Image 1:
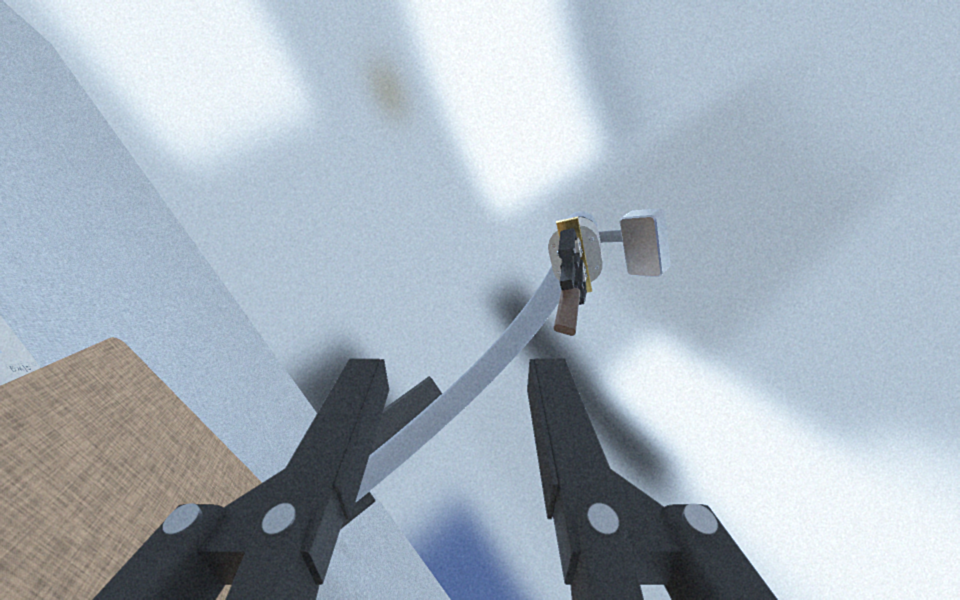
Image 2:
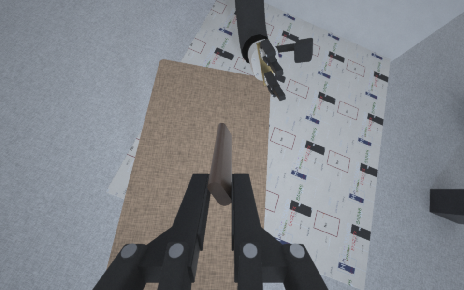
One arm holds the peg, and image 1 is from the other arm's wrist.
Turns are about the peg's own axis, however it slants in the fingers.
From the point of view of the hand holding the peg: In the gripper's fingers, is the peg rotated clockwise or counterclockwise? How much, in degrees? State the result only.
Counterclockwise, 26°
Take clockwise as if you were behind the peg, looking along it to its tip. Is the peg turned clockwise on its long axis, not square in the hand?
No
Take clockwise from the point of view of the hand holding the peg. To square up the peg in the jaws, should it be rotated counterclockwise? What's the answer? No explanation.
No
